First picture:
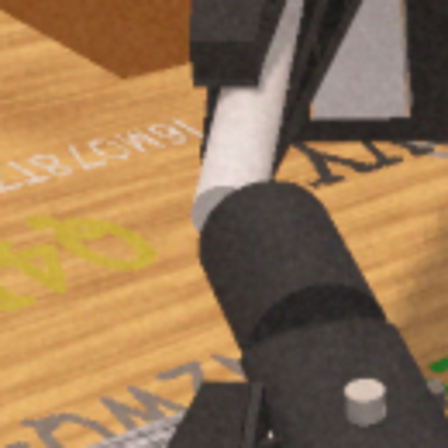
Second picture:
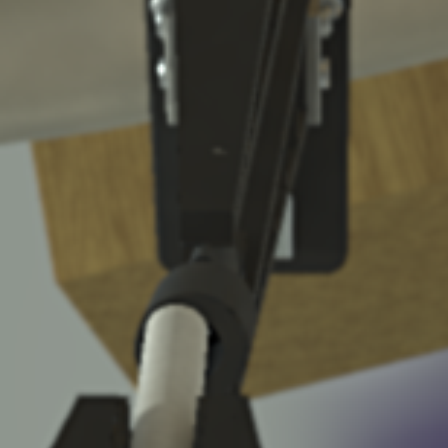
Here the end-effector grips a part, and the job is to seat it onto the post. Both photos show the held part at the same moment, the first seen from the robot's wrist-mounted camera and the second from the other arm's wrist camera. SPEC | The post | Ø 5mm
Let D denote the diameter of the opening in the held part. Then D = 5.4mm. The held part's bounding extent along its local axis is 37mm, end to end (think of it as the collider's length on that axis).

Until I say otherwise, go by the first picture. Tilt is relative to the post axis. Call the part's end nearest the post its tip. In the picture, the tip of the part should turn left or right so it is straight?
right
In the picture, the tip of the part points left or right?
left
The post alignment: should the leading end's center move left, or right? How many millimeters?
Left, 3 mm
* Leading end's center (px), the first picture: (264, 239)
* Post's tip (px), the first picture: (226, 216)
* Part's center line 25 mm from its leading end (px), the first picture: (359, 426)
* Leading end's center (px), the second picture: (191, 350)
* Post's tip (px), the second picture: (177, 331)
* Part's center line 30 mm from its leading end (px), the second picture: (212, 283)
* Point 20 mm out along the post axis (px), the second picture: (189, 218)
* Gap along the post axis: 2 mm
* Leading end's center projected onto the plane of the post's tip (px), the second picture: (190, 360)
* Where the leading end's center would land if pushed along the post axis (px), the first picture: (266, 228)
